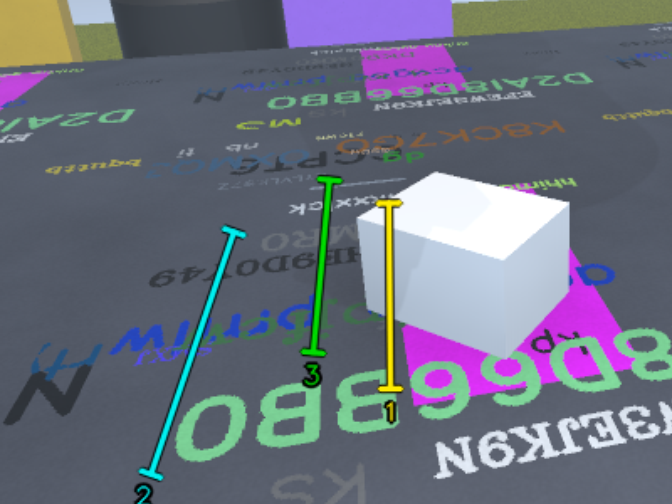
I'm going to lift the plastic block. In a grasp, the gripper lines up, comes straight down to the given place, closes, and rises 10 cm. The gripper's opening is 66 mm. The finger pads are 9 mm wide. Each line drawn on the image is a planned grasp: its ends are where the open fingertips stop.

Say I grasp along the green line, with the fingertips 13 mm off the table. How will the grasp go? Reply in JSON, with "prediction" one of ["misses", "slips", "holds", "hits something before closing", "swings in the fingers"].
{"prediction": "misses"}
